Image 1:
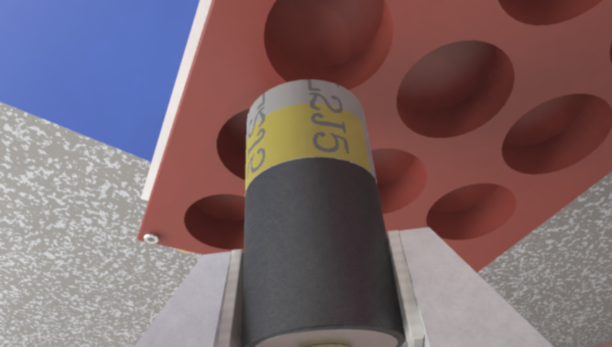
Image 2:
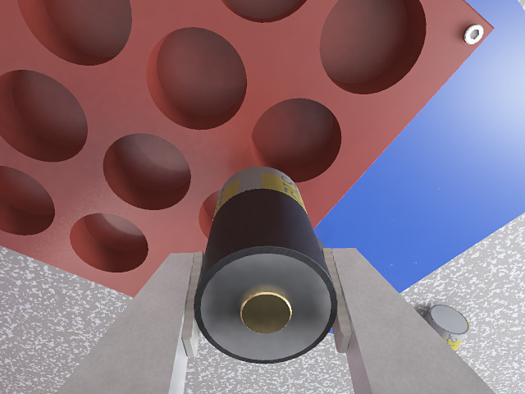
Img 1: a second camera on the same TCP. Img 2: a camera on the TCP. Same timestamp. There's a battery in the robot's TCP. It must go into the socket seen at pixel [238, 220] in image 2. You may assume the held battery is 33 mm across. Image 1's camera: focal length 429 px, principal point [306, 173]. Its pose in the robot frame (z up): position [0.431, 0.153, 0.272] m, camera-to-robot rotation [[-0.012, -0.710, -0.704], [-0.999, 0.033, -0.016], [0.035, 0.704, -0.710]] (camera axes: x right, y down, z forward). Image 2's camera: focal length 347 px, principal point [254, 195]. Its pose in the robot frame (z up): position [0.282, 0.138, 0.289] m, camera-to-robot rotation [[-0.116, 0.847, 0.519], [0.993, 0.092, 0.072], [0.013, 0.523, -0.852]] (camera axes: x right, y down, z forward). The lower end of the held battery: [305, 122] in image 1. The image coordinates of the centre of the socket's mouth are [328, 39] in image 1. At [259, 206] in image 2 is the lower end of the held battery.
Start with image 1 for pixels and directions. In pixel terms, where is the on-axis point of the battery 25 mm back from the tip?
[311, 197]

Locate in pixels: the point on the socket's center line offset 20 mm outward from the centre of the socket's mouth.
[334, 79]

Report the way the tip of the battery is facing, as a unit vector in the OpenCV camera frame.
[-0.06, -0.82, 0.57]

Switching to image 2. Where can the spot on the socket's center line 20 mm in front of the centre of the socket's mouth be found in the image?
[237, 249]

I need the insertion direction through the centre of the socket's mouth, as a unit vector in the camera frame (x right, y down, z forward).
[-0.01, -0.52, 0.85]

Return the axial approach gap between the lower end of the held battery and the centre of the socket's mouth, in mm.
14.1

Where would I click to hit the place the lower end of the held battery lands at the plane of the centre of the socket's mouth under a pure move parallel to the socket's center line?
[258, 188]

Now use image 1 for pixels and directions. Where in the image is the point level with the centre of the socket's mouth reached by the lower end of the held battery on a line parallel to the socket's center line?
[304, 93]

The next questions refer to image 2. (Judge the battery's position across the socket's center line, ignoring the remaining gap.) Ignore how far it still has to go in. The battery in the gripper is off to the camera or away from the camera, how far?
To the camera, 16.7 mm.

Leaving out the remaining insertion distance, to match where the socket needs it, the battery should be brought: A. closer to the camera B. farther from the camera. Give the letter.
B

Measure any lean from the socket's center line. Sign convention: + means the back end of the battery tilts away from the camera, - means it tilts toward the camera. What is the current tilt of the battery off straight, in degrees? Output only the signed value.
-10

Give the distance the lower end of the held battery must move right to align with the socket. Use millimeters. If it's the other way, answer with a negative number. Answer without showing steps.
-8.8
